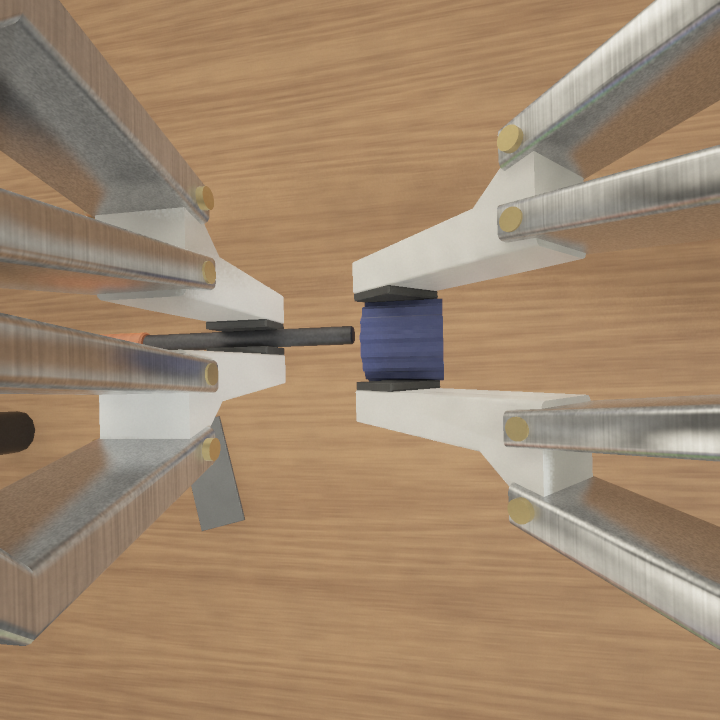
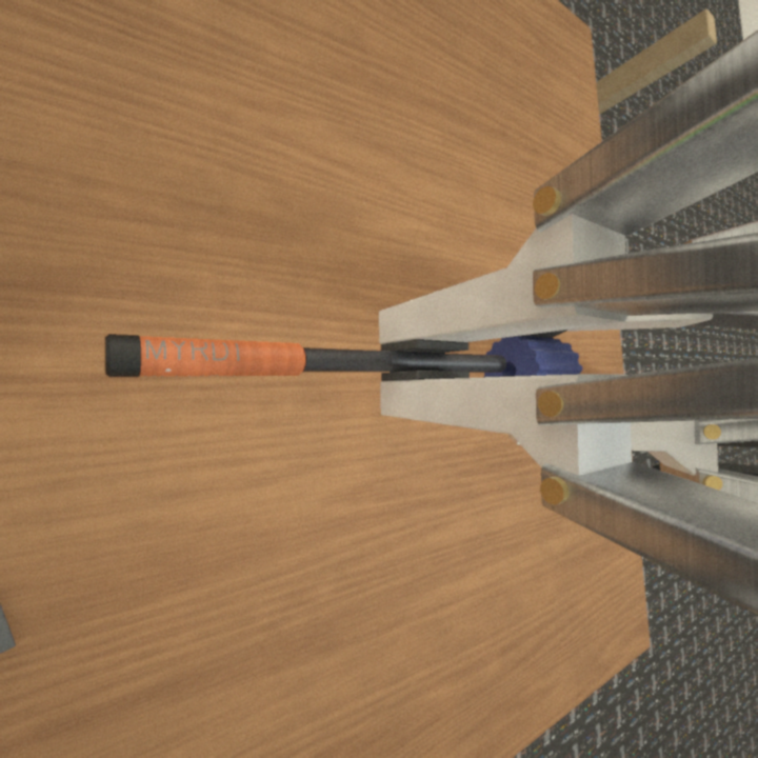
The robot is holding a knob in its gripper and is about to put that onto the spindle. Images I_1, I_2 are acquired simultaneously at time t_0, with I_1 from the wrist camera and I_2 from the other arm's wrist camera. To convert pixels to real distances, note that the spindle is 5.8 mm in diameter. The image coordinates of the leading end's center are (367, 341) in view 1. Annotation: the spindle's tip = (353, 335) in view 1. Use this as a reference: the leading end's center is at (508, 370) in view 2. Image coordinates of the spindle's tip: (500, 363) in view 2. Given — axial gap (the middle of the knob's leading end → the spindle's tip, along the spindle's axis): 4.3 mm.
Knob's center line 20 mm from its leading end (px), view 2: (546, 371)
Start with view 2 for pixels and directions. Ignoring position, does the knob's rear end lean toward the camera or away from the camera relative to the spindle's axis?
Toward
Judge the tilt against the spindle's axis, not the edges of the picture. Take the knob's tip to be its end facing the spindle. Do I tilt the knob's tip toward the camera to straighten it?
Yes.
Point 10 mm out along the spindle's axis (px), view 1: (385, 333)
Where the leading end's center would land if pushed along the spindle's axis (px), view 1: (353, 342)
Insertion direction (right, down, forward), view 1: [-0.99, 0.03, 0.17]
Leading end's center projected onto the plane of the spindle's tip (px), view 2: (500, 370)
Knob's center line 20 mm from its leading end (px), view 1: (433, 339)
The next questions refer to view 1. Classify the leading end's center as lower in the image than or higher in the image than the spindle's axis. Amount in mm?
Lower, 2.3 mm
